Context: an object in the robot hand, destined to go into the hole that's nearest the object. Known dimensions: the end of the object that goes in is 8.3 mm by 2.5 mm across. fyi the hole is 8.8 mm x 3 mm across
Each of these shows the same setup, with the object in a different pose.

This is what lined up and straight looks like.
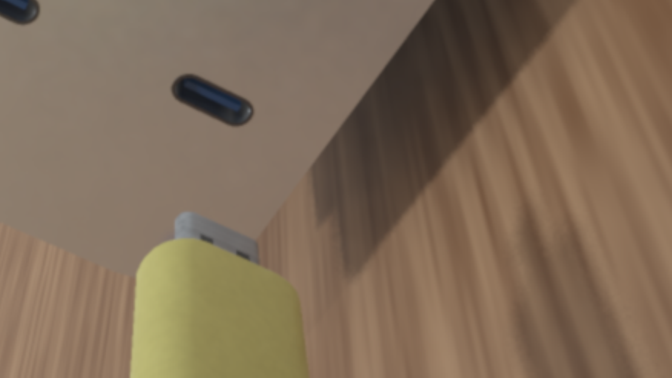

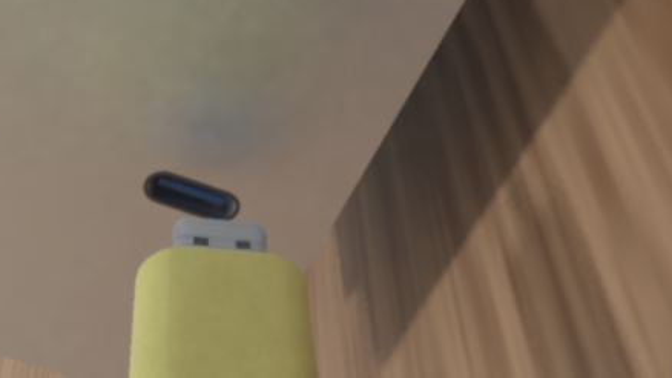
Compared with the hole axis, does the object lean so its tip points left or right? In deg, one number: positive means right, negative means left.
0
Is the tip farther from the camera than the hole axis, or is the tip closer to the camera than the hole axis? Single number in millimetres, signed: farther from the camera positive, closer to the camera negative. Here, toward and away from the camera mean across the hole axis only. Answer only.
-0.8
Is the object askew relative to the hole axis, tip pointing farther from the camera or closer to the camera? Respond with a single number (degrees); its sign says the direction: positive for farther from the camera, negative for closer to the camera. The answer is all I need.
-1
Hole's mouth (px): x=191, y=197
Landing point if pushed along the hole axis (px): x=218, y=189
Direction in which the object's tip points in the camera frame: [0.00, -0.45, 0.89]

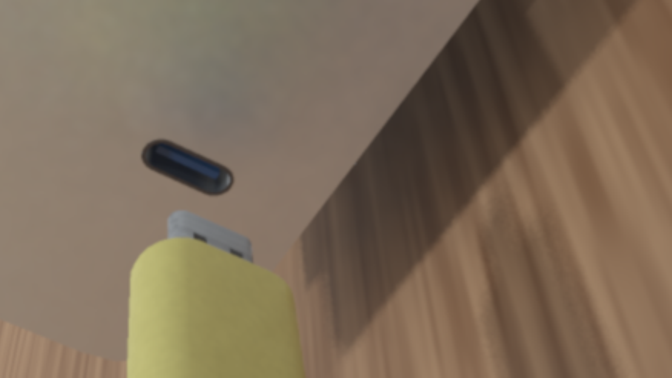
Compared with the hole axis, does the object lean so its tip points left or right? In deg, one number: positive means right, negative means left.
-1
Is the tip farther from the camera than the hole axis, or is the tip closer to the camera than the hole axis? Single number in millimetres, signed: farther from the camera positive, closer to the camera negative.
1.1
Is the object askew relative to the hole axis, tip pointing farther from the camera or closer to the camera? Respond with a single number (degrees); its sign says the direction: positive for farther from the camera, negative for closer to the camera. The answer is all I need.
0
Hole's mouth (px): x=187, y=167
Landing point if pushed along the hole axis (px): x=207, y=176
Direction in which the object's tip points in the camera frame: [-0.02, -0.45, 0.89]

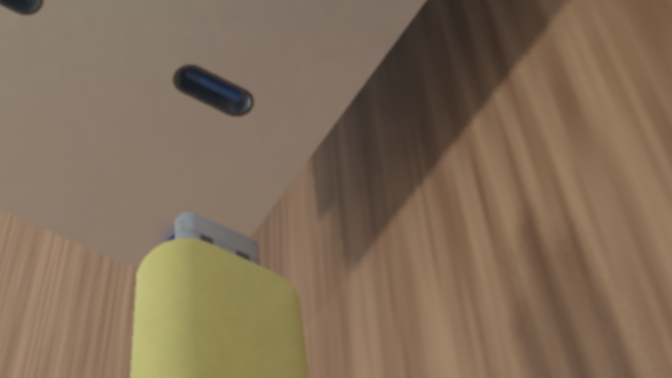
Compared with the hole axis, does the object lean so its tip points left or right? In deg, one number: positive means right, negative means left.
0
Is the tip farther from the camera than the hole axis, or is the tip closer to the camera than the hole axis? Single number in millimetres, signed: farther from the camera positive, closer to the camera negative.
0.1
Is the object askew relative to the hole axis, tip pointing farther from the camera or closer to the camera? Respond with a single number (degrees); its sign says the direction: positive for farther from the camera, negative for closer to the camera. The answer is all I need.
0
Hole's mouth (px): x=213, y=90
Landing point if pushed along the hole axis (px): x=213, y=91
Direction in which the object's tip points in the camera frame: [0.00, -0.44, 0.90]

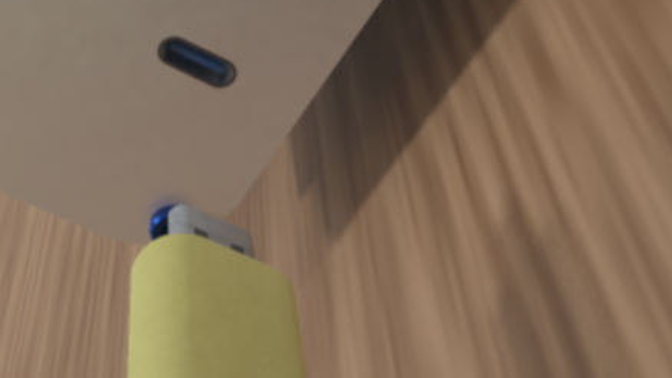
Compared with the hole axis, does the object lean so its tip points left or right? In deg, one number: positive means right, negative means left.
0
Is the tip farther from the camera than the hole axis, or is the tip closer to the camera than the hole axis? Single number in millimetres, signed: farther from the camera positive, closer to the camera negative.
1.4
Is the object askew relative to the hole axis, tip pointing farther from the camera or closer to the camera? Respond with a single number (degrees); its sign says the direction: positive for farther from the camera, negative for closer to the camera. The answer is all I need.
-3
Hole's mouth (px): x=197, y=62
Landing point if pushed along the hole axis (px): x=200, y=72
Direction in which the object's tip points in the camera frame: [-0.02, -0.46, 0.89]
